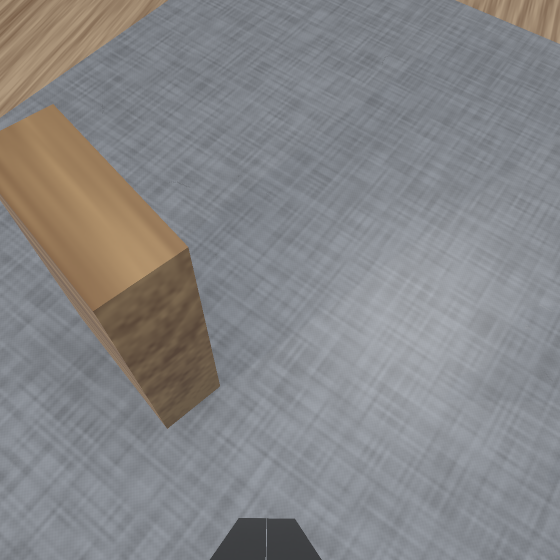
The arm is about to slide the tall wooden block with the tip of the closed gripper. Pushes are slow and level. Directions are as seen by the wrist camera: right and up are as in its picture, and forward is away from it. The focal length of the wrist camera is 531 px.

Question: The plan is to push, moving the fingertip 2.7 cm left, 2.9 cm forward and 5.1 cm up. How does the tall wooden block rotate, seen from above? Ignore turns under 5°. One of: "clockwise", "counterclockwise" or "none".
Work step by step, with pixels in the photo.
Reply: The push goes from (266, 525) to (180, 316).
In the photo, it goes mostly up.
The center of mass is at (119, 292).
The push's line passes right of the center of mass.
Pushing up, right of the center of mass, turns it counterclockwise.
Answer: counterclockwise

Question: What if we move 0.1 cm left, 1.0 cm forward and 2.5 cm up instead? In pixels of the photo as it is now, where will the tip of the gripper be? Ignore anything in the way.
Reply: (263, 416)
